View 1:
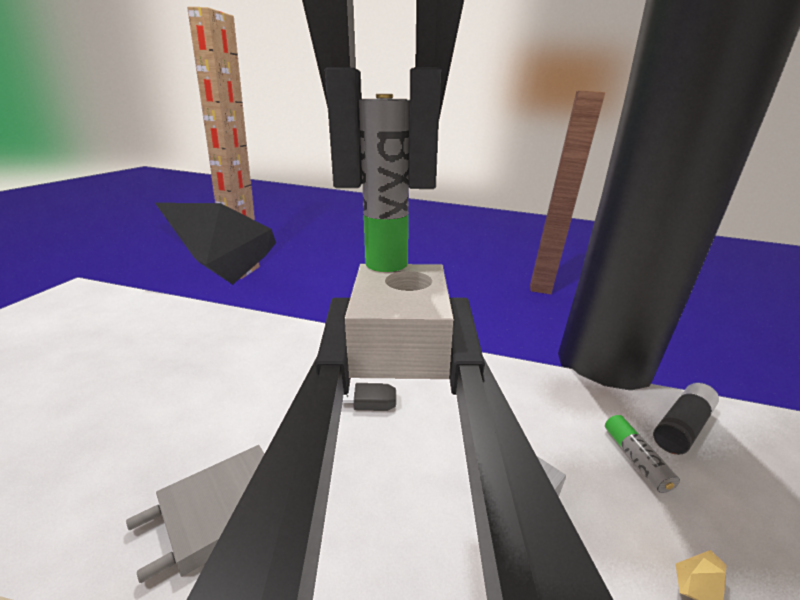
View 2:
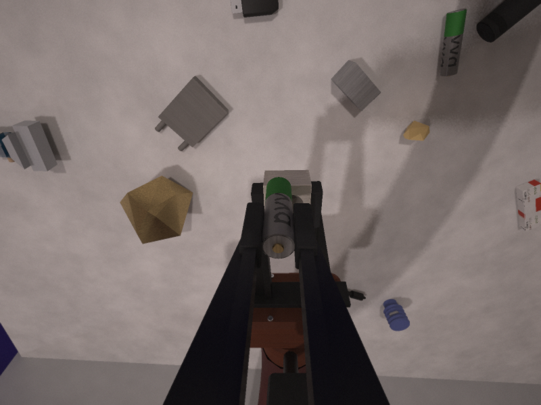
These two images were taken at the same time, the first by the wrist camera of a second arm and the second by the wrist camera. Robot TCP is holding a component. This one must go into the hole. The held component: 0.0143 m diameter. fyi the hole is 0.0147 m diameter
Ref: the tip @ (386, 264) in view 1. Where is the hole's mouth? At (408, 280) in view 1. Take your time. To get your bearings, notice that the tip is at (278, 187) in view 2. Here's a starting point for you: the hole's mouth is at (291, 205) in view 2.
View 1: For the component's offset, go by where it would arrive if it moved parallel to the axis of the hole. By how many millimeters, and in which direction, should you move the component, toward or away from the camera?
13 mm toward the camera

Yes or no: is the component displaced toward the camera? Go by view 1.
No

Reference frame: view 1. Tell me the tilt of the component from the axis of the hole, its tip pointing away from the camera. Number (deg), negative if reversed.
0

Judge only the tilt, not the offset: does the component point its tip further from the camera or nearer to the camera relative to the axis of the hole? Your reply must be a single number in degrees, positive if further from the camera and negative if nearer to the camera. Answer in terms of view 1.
0

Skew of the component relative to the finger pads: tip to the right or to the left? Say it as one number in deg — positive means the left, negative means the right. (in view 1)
0
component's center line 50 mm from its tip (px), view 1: (384, 98)
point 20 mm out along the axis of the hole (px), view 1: (409, 216)
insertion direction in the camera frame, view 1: [0.00, 0.89, 0.46]
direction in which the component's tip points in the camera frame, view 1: [0.00, 0.89, 0.46]
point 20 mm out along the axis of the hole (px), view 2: (292, 225)
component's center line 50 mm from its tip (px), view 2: (278, 247)
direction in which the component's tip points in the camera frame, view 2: [0.03, -0.55, 0.83]
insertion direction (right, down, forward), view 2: [0.03, -0.55, 0.83]
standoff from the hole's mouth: 0 mm
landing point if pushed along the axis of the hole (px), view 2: (278, 187)
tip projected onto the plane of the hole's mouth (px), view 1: (386, 265)
